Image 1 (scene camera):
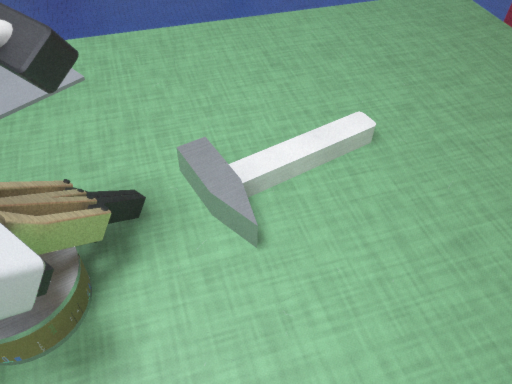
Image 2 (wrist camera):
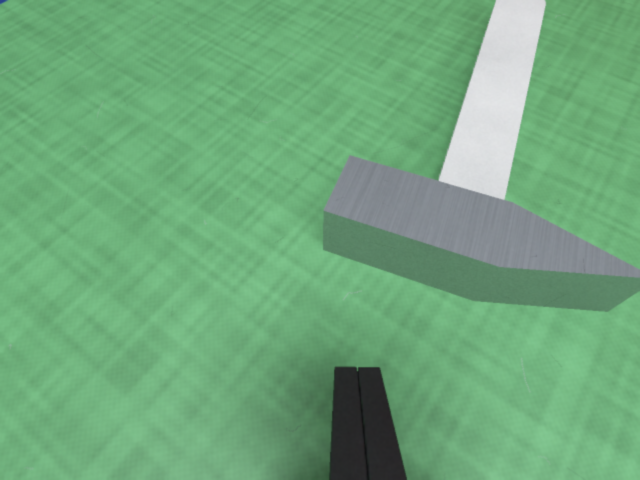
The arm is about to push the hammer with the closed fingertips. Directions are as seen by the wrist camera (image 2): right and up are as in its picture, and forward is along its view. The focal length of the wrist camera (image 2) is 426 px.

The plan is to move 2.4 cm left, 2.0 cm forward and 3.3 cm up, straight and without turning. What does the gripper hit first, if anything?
Nothing

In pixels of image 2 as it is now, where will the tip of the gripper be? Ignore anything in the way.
(282, 278)

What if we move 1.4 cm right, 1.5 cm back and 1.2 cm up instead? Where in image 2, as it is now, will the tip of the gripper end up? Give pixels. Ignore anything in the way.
(410, 367)

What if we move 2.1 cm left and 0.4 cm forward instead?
(287, 386)

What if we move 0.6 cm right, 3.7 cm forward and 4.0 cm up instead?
(364, 257)

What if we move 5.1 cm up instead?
(356, 225)

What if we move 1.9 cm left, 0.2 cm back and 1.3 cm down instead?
(295, 438)
